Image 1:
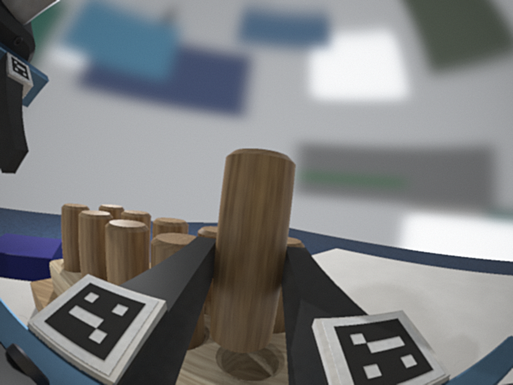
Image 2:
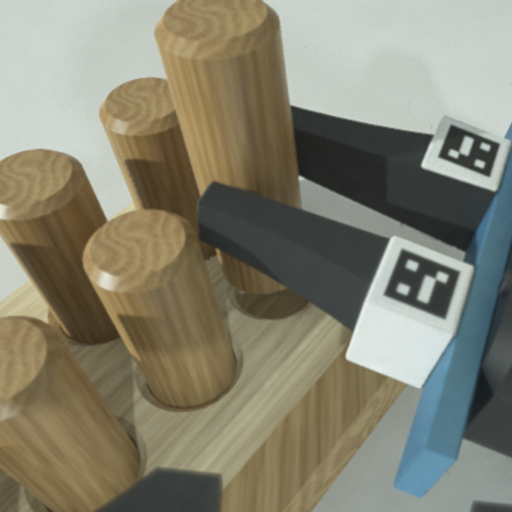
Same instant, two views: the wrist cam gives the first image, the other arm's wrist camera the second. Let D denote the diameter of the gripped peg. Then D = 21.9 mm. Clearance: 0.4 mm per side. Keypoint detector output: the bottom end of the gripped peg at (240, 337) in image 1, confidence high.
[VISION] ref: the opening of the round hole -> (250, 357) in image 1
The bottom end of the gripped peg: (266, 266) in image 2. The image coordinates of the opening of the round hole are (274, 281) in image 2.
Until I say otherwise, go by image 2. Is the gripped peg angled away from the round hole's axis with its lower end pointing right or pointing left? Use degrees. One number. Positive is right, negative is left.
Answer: +1
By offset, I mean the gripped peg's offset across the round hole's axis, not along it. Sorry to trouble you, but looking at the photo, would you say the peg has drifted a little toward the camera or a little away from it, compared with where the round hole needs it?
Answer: toward
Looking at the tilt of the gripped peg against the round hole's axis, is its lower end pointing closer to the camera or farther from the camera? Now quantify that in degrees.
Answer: 1° closer
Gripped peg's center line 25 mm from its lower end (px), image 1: (247, 276)
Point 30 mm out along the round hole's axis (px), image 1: (258, 294)
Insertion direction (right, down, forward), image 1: [-0.10, 0.99, -0.03]
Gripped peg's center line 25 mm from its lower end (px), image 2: (250, 189)
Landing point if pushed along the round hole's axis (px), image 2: (271, 294)
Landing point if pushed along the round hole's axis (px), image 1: (238, 358)
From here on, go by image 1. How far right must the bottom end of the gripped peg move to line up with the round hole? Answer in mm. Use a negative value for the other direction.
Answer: +4.5
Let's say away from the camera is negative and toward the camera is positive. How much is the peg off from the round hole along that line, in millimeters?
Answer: +1.2 mm
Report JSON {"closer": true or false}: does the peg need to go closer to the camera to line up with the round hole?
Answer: {"closer": false}
